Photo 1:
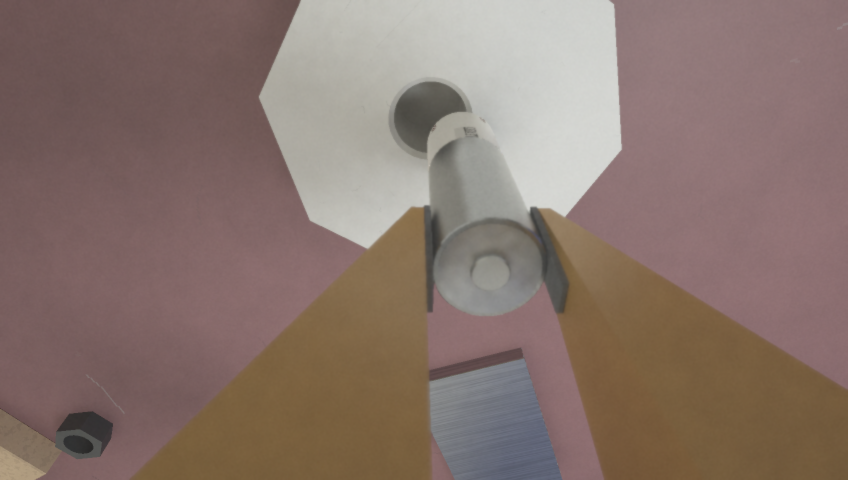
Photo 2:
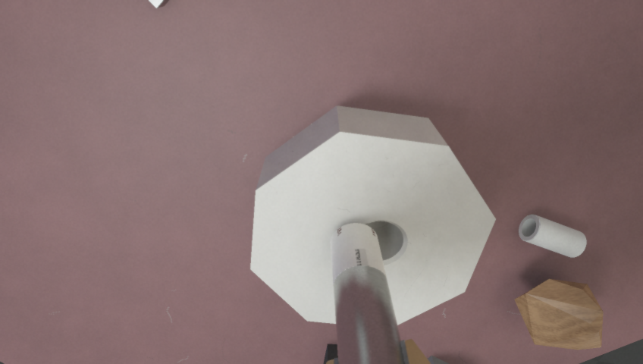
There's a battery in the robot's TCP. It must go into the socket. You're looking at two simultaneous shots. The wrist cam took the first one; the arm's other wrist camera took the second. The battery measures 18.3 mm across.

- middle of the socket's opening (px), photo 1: (430, 120)
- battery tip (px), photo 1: (461, 145)
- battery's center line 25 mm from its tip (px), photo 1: (468, 178)
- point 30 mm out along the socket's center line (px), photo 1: (433, 163)
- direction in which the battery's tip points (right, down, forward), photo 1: [-0.01, -0.47, 0.88]
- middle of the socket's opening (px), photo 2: (379, 244)
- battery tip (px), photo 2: (353, 241)
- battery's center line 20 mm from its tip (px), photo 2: (359, 279)
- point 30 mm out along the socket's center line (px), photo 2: (391, 301)
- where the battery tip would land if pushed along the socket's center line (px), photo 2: (353, 238)
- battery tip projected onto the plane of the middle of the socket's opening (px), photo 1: (460, 143)
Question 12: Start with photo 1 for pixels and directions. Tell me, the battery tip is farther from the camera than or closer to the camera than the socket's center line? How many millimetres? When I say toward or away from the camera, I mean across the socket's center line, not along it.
7.6 mm farther
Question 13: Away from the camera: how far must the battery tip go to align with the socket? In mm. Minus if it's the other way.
-7.6
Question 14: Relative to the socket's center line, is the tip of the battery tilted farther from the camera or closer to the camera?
farther
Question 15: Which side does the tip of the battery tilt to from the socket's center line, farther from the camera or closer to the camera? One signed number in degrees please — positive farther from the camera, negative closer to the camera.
3
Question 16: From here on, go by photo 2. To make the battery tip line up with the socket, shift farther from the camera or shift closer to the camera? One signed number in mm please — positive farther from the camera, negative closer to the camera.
4.5
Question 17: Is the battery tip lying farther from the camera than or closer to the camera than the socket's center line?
closer
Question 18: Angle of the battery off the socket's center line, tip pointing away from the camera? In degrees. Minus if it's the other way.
-3
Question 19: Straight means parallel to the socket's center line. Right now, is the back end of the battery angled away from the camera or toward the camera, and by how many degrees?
Away from the camera, 3 degrees
